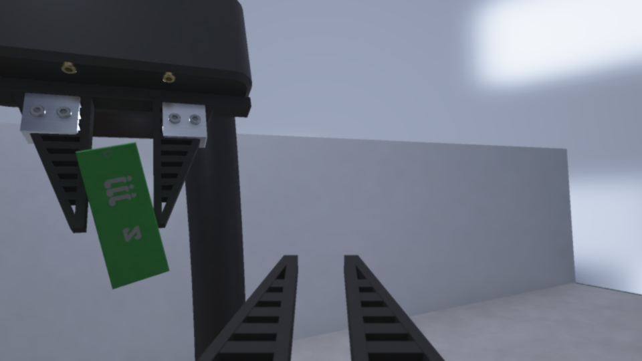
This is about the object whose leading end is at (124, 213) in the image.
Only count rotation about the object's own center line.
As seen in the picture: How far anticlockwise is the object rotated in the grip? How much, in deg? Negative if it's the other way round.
13

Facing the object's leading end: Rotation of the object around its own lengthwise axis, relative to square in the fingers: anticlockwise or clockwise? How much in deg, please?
Anticlockwise, 13 degrees
